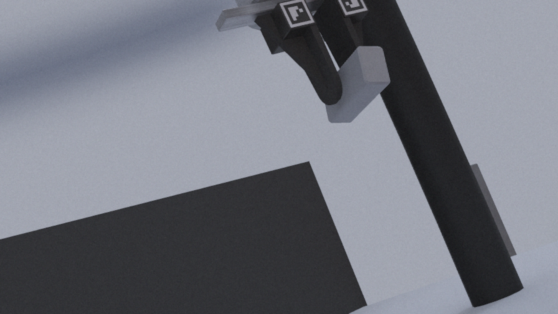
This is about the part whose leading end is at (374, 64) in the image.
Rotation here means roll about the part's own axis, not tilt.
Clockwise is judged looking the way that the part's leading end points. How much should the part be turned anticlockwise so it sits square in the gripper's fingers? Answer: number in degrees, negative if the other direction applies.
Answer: -15
